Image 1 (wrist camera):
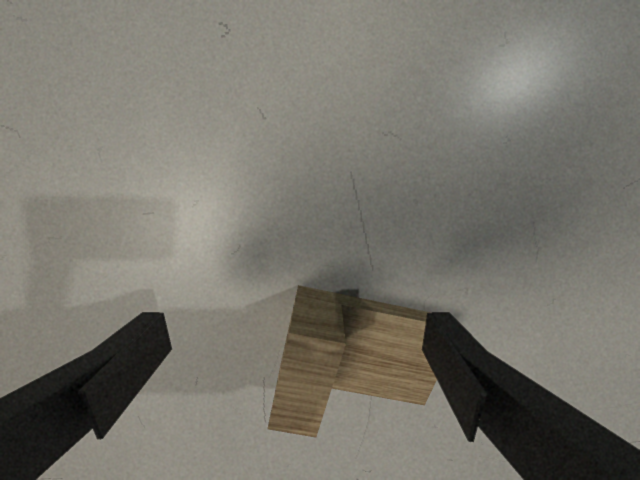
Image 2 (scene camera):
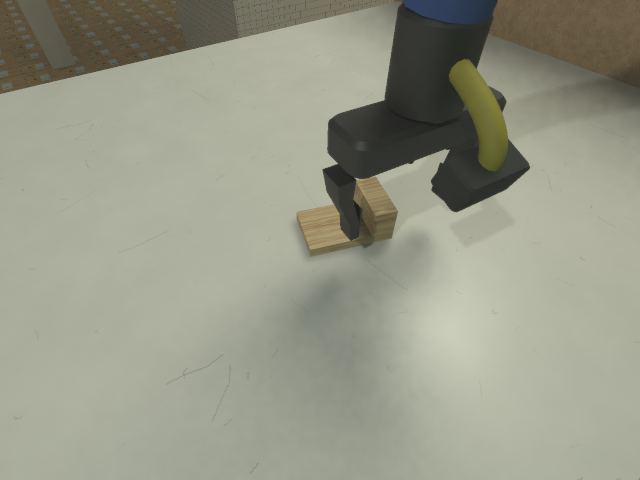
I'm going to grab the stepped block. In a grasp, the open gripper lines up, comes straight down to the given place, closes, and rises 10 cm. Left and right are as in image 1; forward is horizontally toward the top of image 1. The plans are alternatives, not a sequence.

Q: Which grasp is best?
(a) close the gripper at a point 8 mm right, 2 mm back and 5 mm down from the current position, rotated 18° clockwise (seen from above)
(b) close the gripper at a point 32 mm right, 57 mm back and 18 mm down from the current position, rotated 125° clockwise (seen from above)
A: (a)

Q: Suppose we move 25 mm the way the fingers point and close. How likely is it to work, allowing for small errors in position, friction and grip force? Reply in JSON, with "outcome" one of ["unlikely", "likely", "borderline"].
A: {"outcome": "borderline"}

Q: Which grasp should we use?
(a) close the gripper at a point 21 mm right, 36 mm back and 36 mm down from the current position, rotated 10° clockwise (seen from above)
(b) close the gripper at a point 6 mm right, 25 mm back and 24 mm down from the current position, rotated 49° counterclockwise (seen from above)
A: (b)

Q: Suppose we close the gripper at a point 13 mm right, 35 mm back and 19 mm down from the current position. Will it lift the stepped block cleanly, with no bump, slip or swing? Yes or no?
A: Yes

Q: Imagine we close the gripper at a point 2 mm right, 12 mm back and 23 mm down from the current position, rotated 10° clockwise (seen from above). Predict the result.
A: It's held firmly, and lifts cleanly.

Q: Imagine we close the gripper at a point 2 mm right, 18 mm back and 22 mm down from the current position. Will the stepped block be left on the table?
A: No

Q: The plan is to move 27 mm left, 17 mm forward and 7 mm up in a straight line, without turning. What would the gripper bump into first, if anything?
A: Nothing

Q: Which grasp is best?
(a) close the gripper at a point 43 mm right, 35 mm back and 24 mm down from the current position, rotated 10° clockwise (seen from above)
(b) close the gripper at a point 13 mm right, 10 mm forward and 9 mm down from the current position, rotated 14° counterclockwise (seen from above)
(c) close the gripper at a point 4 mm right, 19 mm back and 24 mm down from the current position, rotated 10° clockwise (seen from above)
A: (c)

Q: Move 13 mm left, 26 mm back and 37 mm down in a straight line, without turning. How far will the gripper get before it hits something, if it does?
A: About 34 mm
